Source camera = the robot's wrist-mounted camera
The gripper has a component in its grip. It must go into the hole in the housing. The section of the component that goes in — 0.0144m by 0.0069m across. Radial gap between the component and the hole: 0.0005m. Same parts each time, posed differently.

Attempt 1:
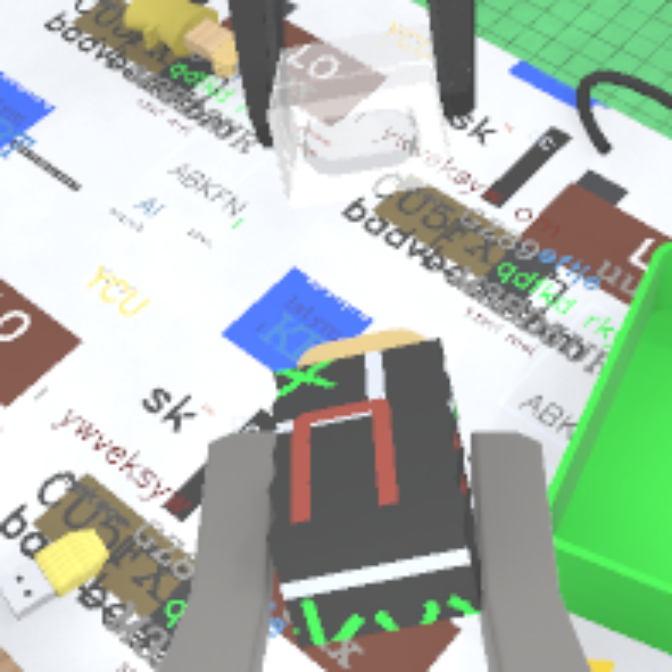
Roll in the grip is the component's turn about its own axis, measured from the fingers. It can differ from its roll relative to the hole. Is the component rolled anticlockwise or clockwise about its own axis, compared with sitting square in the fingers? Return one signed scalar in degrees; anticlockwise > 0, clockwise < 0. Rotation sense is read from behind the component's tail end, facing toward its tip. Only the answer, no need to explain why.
12

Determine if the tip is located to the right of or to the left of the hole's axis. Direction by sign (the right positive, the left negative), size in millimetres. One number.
2.0

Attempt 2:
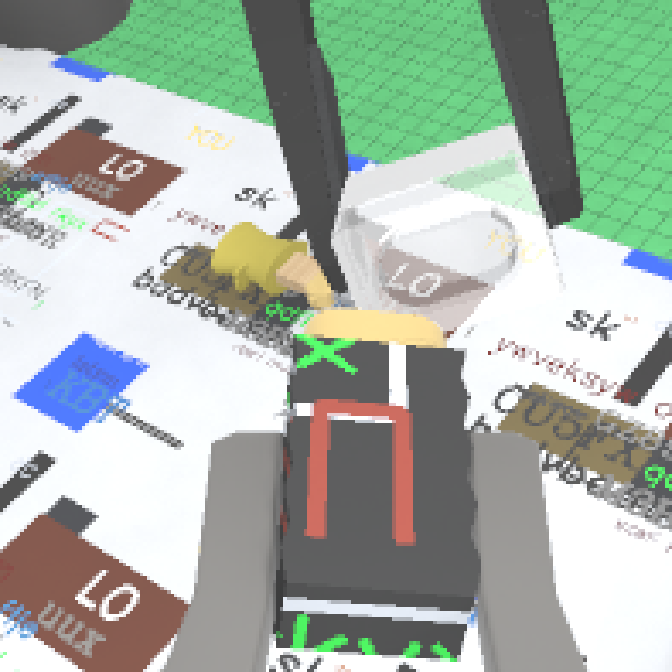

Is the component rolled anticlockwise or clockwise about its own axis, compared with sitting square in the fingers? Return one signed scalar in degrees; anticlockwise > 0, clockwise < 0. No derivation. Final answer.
-7

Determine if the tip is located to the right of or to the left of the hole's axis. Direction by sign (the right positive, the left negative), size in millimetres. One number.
-7.1

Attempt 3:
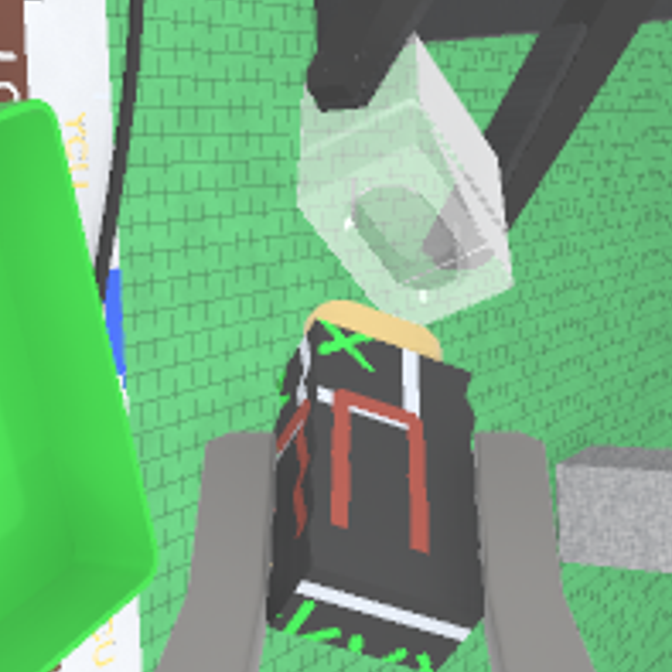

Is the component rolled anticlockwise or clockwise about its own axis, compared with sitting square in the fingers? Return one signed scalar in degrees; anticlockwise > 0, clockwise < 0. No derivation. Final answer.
-26

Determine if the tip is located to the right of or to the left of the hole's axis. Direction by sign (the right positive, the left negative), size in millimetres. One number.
-3.7

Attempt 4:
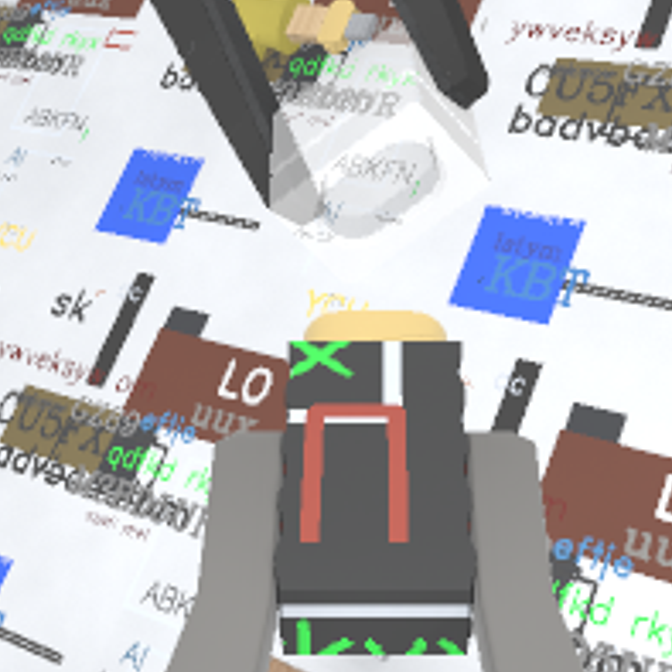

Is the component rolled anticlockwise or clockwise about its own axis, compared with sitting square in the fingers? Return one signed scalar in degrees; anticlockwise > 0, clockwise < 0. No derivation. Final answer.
0

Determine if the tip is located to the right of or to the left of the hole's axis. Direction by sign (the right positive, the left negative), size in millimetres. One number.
-2.0

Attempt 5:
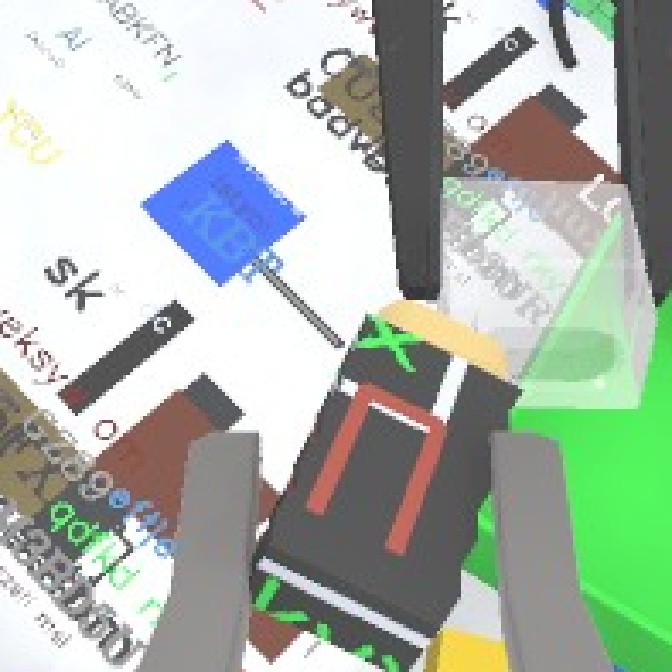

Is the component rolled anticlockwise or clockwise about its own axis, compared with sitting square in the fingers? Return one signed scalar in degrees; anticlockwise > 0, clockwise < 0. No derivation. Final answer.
-20

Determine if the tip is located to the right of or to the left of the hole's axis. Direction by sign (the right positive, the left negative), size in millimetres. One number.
-10.5

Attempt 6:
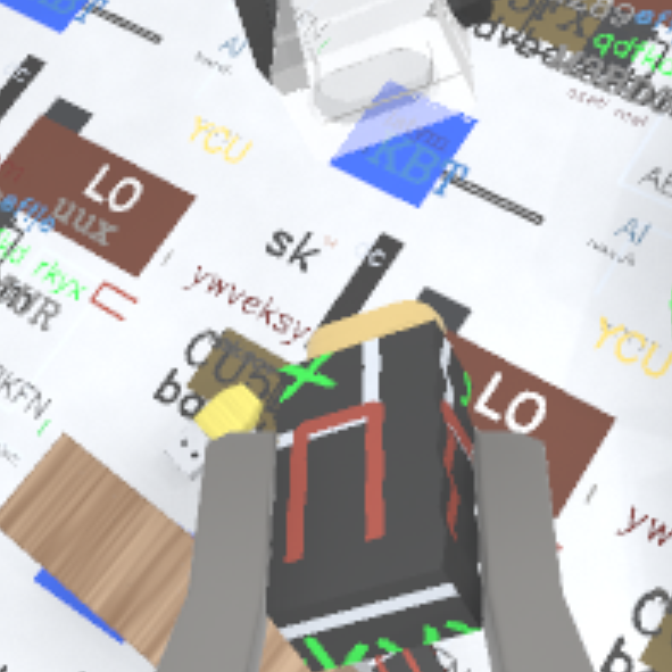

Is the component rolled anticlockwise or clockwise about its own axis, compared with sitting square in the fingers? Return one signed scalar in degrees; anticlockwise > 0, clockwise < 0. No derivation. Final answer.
24

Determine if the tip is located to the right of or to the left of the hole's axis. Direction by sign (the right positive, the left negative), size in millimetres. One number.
0.0

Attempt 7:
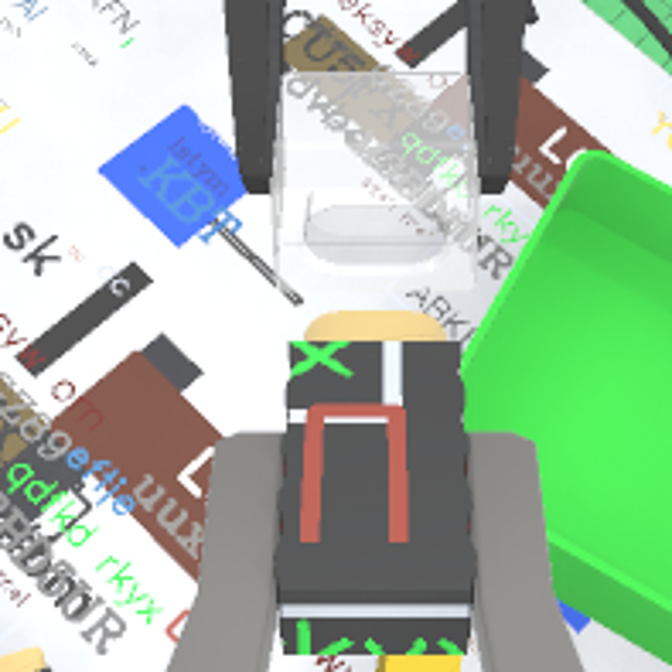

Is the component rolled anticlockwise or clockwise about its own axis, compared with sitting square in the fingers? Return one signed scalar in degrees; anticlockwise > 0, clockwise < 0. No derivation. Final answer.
0

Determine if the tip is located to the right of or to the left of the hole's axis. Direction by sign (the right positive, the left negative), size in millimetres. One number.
0.0

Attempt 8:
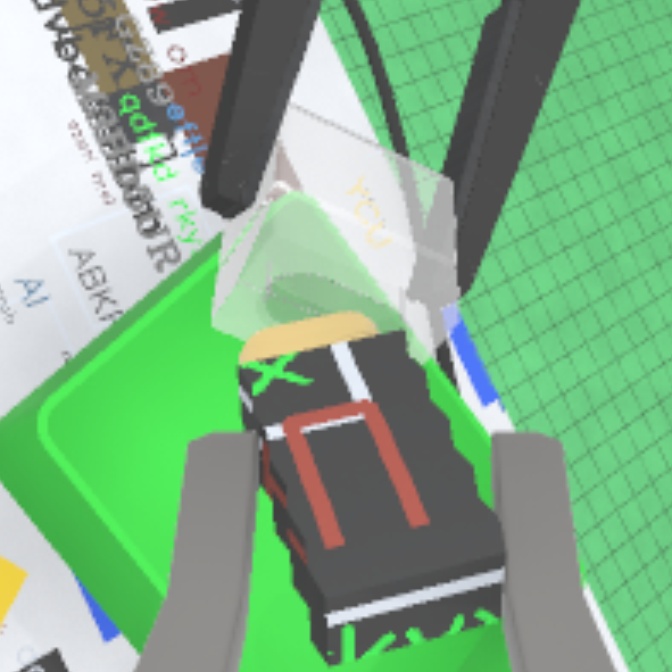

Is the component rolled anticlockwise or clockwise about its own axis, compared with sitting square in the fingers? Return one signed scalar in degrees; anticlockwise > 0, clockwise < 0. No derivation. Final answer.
0

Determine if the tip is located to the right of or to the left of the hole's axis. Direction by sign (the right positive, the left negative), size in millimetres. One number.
-2.6
